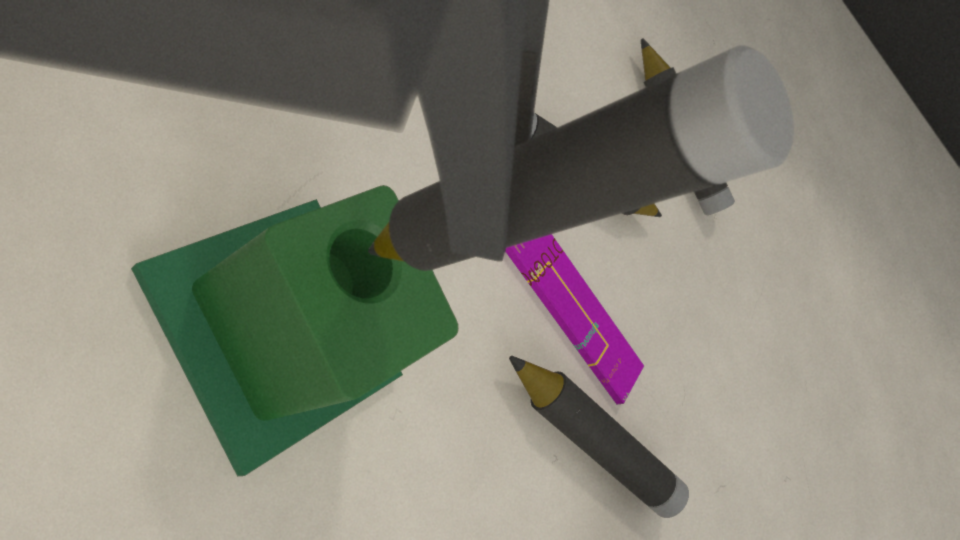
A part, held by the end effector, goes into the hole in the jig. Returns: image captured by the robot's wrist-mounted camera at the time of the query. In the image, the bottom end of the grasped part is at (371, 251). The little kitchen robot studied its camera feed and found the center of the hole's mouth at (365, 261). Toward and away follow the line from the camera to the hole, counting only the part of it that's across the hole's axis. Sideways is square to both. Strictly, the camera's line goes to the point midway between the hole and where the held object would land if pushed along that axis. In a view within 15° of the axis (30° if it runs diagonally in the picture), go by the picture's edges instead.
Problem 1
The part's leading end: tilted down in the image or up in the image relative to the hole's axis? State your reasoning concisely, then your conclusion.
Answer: Leading end at (371, 251)
50 mm back along its center line: (507, 200)
If it were straight, that would be at (504, 180)
The difference has a component of 18.4 px down in the image
At about 5.13 px/mm, that's 18.4 / 5.13 = 3.6 mm
Its rear end leans asin(3.6 / 50) = 4° that way, so its leading end points up in the image
Final answer: Up
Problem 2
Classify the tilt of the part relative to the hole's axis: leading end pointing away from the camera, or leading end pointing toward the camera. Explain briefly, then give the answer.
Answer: If it were straight, the part would be seen about 36° from end-on
It's seen about 34° from end-on
Its rear end leans 36 - 34 = 2° toward the camera, so its leading end points away from the camera
Final answer: Away
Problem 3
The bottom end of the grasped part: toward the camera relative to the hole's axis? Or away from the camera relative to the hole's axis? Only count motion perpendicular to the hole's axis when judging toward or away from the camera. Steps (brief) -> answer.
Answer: Leading end at (371, 251), hole at (365, 261)
Gap along the axis ≈ 2.4 mm
Pushed straight in, it lands at (366, 253)
Its miss has a component of 4.3 px away from the camera
Scale that way ≈ 3.31 px/mm
Offset = 4.3 / 3.31 = 1.3 mm
Final answer: Away
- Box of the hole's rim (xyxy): [333, 226, 396, 296]
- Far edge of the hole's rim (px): (391, 247)
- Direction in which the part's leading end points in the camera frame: [-0.65, 0.18, 0.74]
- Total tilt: 5 deg
